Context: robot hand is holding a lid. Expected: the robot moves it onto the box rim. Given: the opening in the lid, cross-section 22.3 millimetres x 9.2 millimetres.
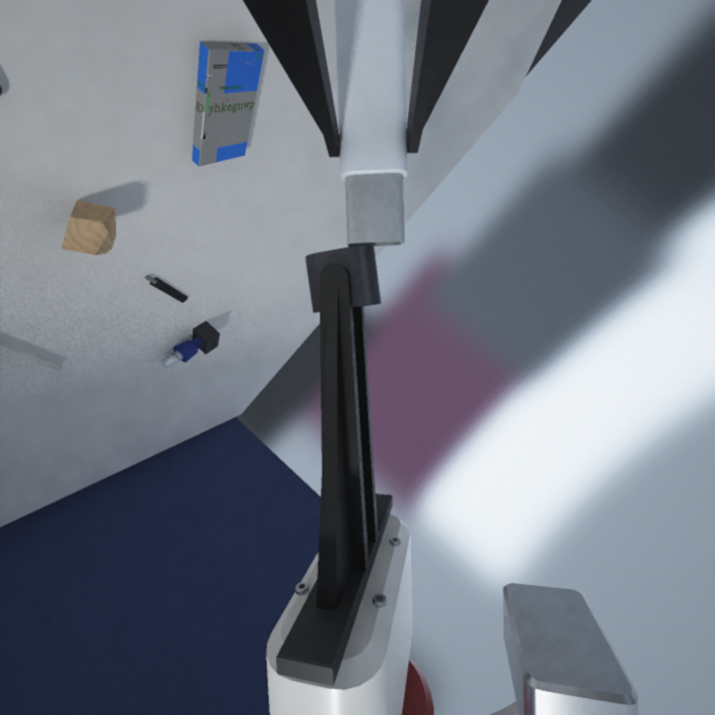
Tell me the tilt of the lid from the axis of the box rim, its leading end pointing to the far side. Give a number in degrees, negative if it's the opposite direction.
-1
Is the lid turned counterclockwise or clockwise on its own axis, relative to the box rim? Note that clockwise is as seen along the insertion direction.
counterclockwise
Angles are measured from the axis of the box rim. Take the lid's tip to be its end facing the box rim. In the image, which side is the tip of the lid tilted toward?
Left
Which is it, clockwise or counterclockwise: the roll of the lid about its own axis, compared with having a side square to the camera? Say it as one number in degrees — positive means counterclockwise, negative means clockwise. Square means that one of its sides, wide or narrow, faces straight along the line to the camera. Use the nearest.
16
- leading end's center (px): (339, 251)
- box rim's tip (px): (376, 244)
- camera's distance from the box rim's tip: 13.6 cm
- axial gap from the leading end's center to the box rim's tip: 1.4 mm
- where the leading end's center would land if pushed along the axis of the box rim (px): (339, 248)
